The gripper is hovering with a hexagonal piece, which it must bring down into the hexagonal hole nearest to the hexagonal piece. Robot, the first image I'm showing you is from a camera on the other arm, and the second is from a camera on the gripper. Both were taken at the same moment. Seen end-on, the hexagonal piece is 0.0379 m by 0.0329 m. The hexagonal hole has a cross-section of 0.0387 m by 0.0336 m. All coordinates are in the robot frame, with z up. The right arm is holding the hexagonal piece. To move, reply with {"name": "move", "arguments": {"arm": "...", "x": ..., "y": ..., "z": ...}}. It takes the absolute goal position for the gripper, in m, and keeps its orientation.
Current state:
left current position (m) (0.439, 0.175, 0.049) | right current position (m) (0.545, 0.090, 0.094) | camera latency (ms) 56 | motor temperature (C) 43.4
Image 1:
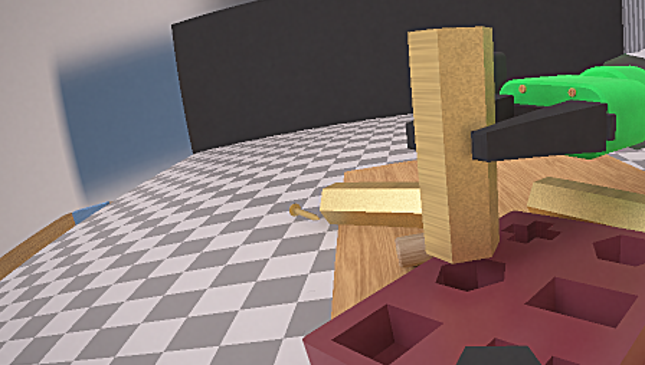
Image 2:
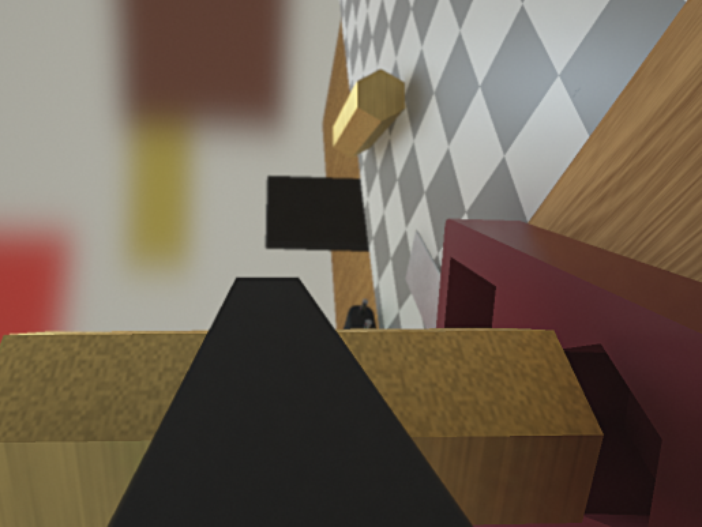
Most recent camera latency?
56 ms

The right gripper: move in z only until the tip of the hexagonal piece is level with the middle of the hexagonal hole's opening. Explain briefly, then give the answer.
Now at (0.545, 0.090, 0.094)
Move by (0.000, 0.000, -0.012)
x: 0.545 + 0.000 = 0.545
y: 0.090 + 0.000 = 0.090
z: 0.094 - 0.012 = 0.082
Answer: {"name": "move", "arguments": {"arm": "right", "x": 0.545, "y": 0.090, "z": 0.082}}
